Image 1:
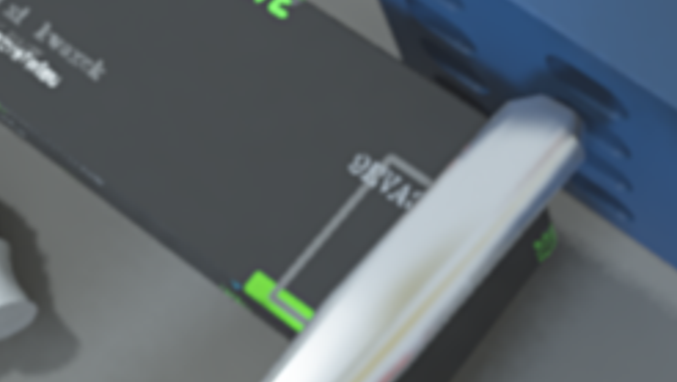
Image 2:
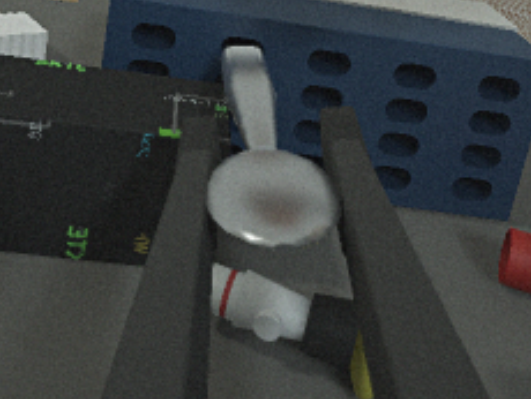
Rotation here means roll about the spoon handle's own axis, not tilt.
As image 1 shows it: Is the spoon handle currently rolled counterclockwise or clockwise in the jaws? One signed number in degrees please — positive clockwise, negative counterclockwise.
+5

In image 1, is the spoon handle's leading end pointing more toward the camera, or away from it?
away
